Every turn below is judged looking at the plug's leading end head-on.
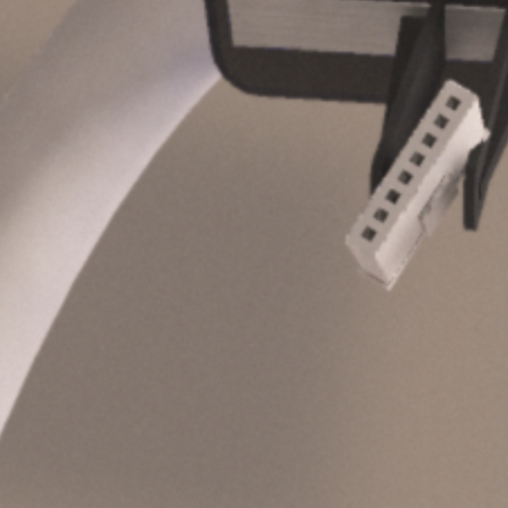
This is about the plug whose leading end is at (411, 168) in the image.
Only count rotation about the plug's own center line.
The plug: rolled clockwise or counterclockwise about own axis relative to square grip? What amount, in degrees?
28 degrees clockwise
